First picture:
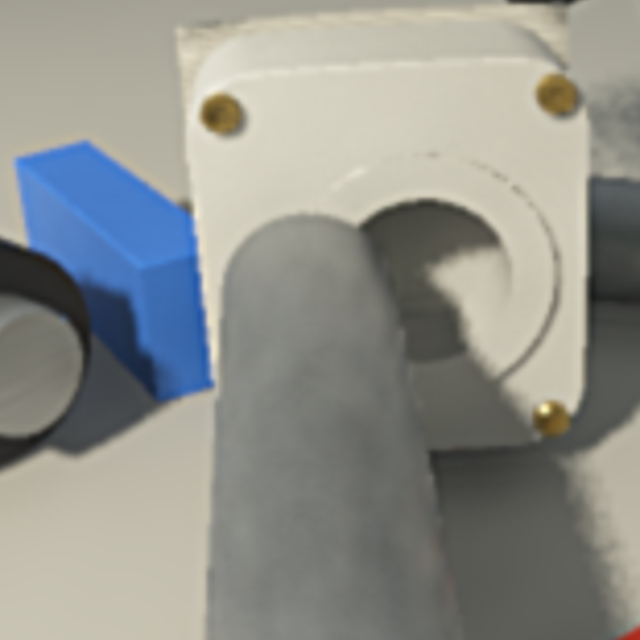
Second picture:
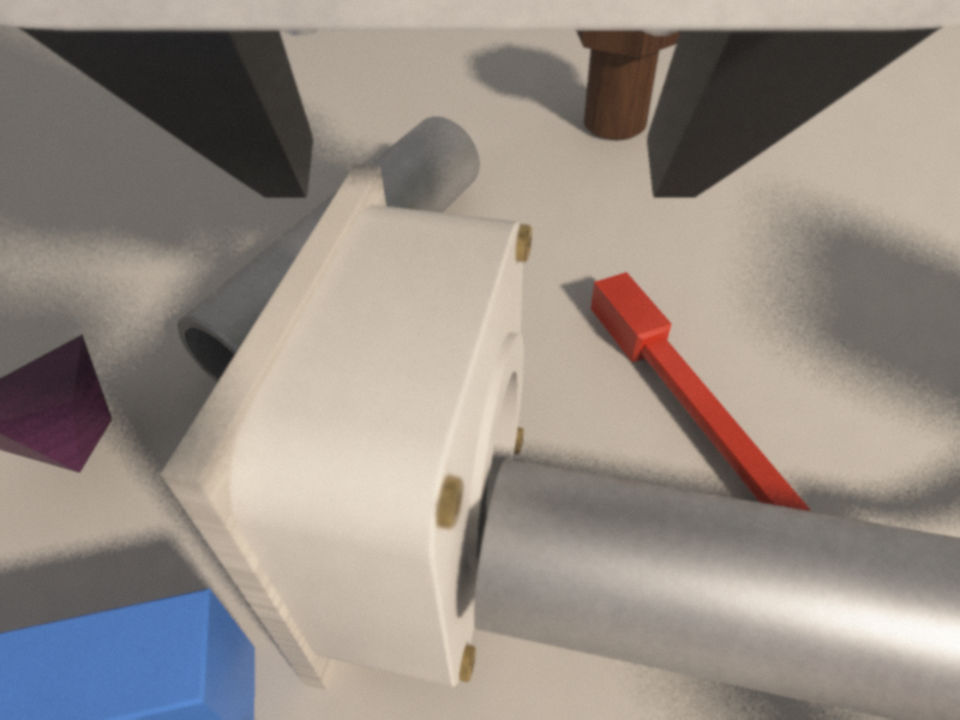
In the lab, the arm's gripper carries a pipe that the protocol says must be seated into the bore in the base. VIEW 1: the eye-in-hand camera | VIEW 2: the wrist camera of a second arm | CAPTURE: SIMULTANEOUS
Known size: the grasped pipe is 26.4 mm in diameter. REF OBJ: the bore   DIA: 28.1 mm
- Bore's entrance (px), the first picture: (422, 282)
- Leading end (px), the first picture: (307, 292)
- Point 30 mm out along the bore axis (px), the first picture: (444, 369)
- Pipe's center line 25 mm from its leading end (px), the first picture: (313, 365)
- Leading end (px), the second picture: (492, 541)
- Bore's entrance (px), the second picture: (503, 449)
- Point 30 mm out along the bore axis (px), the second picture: (676, 479)
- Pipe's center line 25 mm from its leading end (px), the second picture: (652, 572)
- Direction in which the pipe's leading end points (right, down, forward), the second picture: [-0.98, -0.15, 0.16]
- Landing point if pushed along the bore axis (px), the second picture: (481, 539)
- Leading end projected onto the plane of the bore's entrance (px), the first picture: (307, 287)
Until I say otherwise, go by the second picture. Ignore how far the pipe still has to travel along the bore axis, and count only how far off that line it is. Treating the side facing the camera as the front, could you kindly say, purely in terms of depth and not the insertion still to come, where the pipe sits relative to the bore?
In front of it
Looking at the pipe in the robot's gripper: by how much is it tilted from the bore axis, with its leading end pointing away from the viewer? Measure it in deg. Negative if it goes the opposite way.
0
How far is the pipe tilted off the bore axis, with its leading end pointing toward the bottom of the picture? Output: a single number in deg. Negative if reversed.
0
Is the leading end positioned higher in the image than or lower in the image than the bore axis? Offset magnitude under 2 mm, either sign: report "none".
Lower
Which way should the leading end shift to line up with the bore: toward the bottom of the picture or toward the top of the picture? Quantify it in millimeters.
15.2 mm up
